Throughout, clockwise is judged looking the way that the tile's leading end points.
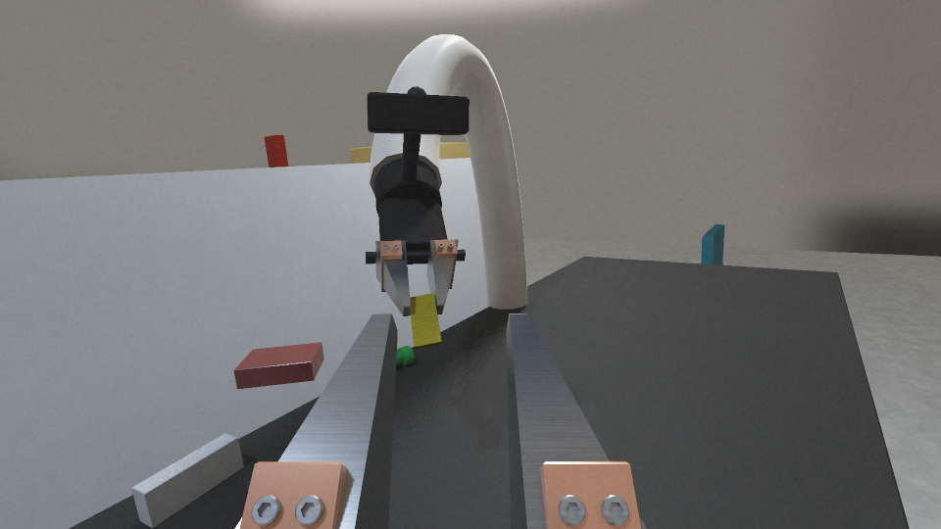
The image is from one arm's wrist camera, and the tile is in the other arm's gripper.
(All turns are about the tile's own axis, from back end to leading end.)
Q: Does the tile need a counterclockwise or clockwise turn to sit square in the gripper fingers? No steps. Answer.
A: counterclockwise
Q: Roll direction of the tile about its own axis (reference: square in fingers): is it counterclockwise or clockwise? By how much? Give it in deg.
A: clockwise, 12°
